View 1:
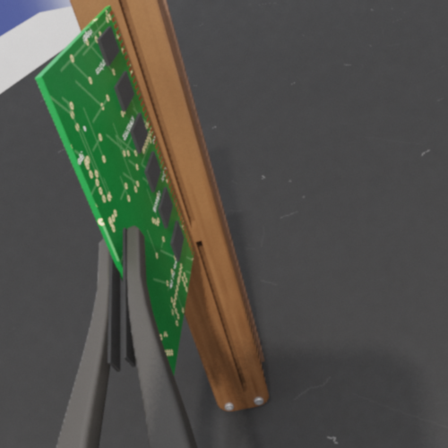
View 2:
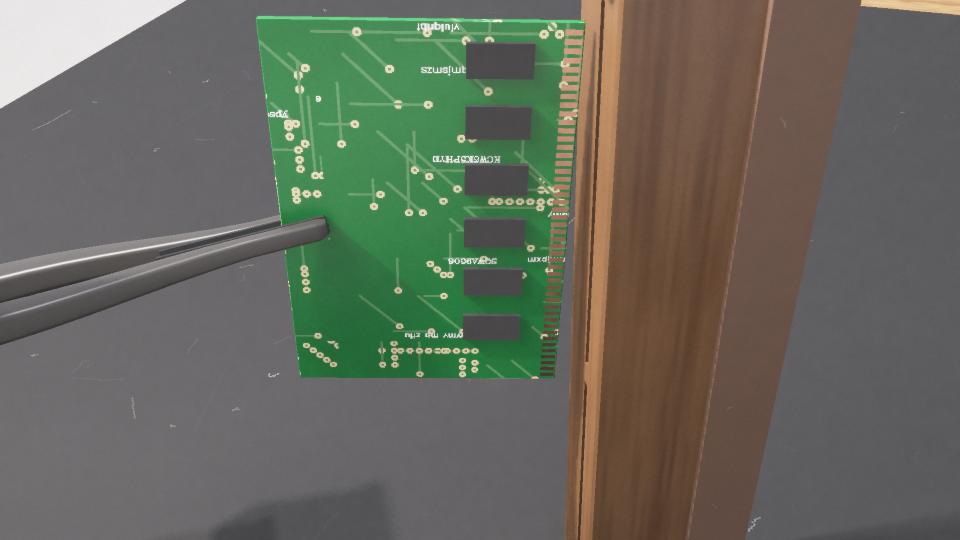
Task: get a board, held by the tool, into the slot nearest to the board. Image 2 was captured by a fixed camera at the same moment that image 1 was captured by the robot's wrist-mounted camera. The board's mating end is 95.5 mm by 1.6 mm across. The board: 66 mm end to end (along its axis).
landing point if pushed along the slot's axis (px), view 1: [154, 137]
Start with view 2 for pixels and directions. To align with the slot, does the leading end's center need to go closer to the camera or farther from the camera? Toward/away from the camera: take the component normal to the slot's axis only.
closer
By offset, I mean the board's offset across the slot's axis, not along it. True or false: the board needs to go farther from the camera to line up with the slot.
False
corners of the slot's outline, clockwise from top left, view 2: [601, 5], [604, 9], [588, 363], [585, 357]
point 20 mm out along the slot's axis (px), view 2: [507, 218]
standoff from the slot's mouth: 4.9 mm
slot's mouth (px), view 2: [593, 207]
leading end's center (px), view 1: [155, 143]
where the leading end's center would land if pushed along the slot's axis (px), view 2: [588, 219]
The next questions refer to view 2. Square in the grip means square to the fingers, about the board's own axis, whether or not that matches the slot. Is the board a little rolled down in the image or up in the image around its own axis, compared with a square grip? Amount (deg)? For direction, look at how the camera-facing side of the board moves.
down, 8.8°
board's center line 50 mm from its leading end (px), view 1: [127, 221]
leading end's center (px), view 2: [567, 221]
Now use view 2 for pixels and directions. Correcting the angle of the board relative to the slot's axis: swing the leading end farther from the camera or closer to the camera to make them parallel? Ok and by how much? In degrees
farther, 6.2°
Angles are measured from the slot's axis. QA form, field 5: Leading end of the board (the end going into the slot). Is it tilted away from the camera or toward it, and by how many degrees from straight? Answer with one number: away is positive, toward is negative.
-6.2°
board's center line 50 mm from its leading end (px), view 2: [352, 220]
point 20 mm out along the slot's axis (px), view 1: [162, 146]
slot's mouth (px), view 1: [160, 120]
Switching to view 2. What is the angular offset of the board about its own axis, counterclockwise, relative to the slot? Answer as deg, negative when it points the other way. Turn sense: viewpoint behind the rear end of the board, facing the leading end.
+1.2
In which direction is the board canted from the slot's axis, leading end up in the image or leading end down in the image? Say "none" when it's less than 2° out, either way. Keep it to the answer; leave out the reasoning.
down
